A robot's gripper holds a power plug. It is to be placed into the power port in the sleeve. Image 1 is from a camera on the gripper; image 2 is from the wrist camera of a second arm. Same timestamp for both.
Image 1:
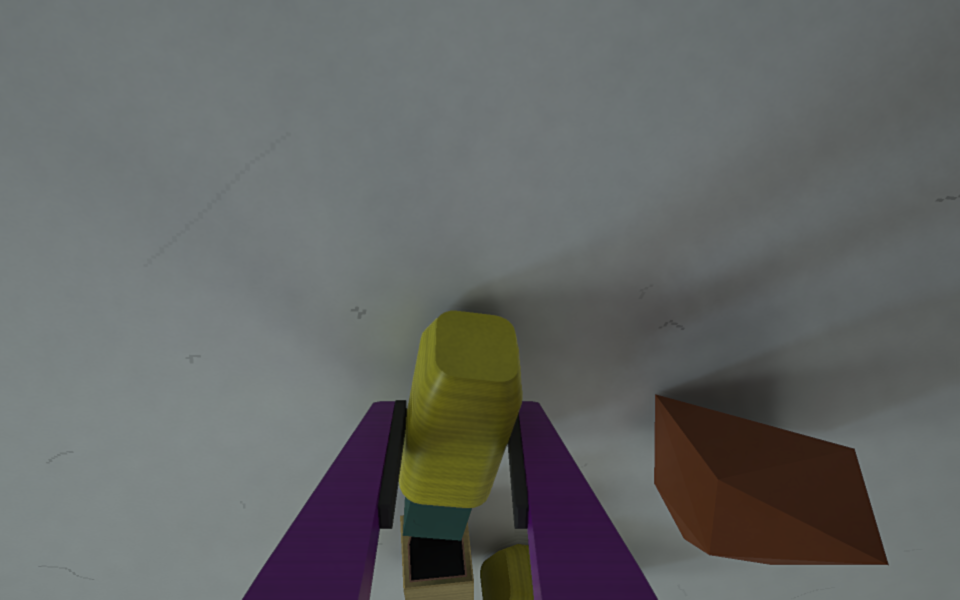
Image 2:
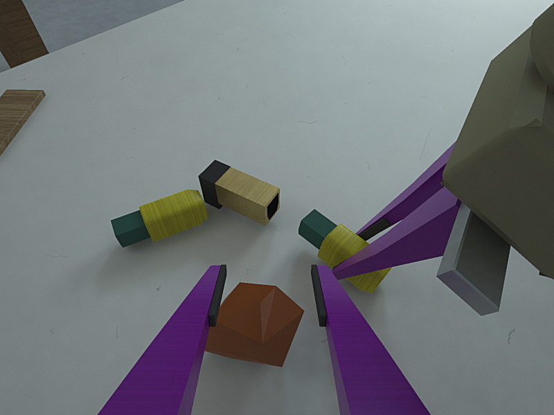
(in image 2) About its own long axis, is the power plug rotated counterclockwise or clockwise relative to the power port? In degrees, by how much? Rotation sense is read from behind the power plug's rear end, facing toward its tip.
Clockwise, 6 degrees

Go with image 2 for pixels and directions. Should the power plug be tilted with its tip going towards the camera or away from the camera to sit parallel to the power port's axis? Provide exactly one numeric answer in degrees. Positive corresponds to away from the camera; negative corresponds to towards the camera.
-2

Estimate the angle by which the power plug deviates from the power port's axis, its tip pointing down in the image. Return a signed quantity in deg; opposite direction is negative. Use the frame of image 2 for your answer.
-12

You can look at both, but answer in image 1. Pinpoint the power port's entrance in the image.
(435, 547)

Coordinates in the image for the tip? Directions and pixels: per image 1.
(432, 508)

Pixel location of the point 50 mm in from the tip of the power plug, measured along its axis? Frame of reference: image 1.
(472, 360)

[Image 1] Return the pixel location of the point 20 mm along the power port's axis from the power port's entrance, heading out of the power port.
(433, 512)

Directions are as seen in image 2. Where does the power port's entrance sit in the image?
(272, 207)

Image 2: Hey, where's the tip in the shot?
(305, 222)

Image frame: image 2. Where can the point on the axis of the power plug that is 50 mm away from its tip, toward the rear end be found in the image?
(376, 275)

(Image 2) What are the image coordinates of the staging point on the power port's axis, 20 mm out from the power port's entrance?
(301, 220)

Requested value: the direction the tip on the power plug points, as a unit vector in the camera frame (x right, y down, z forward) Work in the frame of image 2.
[-0.75, -0.57, 0.34]

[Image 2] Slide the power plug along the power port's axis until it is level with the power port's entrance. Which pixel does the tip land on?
(272, 207)

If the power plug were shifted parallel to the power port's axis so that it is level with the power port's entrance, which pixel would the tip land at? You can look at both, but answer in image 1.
(436, 547)
